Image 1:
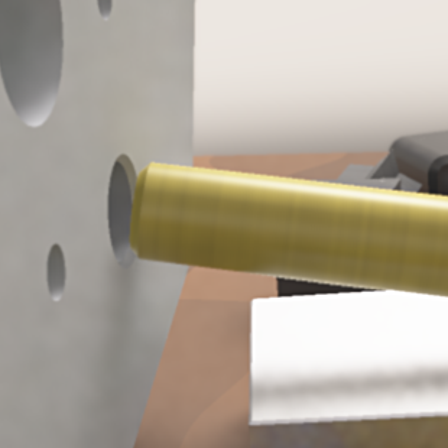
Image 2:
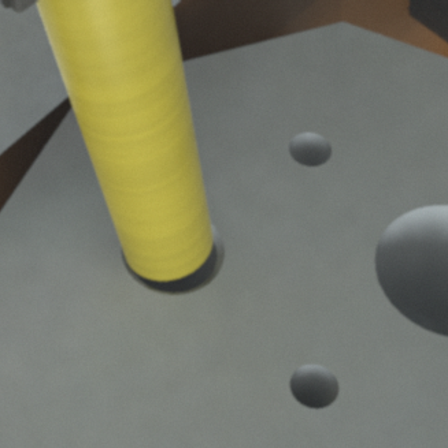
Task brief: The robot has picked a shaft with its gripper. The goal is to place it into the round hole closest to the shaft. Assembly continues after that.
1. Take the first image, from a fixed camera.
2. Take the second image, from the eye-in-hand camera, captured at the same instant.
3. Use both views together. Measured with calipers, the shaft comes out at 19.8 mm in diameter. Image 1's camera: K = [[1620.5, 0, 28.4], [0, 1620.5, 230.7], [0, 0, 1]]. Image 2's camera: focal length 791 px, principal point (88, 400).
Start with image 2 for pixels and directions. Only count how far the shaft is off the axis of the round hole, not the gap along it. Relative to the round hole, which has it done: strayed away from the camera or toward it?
toward
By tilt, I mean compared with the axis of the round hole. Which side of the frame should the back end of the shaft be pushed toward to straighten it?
Right
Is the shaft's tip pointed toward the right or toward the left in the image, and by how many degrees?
Toward the right, 13°
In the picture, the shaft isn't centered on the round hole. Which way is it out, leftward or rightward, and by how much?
Leftward, 0.8 mm
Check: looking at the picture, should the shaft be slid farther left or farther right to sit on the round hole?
Farther right
